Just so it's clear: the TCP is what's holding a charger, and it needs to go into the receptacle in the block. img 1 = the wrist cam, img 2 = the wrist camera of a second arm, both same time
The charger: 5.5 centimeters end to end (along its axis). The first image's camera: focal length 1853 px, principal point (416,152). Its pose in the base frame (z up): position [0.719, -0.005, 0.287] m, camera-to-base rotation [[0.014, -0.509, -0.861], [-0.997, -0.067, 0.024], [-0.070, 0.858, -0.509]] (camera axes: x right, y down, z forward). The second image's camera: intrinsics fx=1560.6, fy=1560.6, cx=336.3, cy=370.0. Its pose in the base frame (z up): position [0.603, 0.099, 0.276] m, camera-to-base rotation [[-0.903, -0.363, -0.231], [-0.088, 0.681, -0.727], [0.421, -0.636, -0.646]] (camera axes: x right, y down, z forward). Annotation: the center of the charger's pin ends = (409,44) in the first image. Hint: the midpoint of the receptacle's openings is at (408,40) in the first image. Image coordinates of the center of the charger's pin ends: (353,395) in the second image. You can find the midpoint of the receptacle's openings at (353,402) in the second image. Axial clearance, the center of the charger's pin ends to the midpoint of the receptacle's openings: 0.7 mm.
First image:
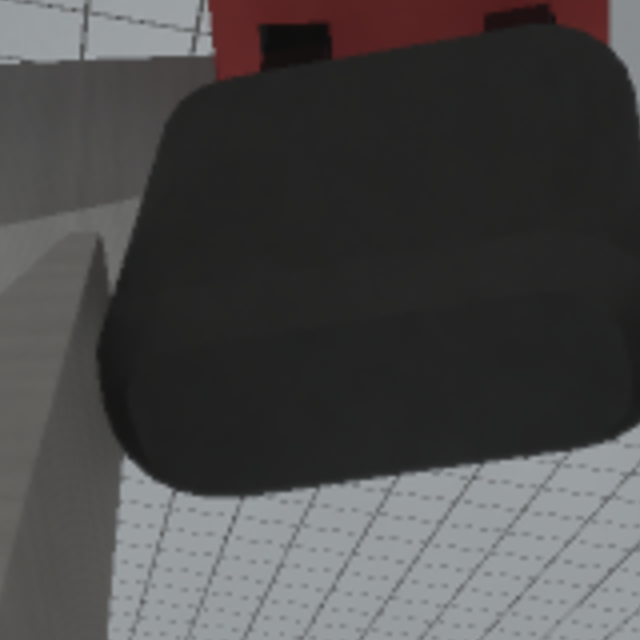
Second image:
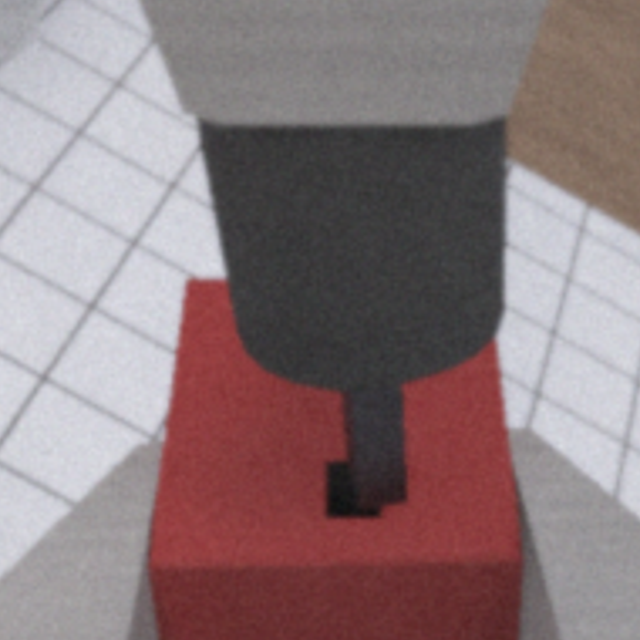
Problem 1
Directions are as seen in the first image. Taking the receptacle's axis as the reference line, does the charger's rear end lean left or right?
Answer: Left

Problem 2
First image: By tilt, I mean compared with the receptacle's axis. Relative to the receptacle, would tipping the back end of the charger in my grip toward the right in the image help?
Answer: Yes

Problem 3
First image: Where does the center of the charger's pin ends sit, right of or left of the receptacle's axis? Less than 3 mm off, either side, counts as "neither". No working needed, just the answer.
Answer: neither

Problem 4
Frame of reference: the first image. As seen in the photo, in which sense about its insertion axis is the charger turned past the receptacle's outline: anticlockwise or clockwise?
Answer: anticlockwise

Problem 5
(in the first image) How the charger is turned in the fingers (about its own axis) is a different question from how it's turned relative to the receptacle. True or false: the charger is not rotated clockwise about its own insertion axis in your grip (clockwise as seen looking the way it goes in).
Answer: True

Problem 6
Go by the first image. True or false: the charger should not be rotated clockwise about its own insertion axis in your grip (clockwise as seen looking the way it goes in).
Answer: False

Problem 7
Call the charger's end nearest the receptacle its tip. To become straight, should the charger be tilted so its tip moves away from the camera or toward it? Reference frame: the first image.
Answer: It should be tilted so its tip moves toward the camera.
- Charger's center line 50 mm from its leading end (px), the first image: (381,354)
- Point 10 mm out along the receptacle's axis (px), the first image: (408,92)
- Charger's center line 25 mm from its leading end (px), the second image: (335,157)
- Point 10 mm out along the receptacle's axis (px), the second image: (350,311)
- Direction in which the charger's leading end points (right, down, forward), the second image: [0.06, 0.74, 0.66]
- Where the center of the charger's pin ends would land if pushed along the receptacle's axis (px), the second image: (353,401)
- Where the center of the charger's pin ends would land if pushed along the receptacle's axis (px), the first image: (409,40)

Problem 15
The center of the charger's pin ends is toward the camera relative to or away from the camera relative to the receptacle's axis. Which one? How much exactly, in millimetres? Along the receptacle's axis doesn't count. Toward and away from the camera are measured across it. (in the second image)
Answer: 0 mm
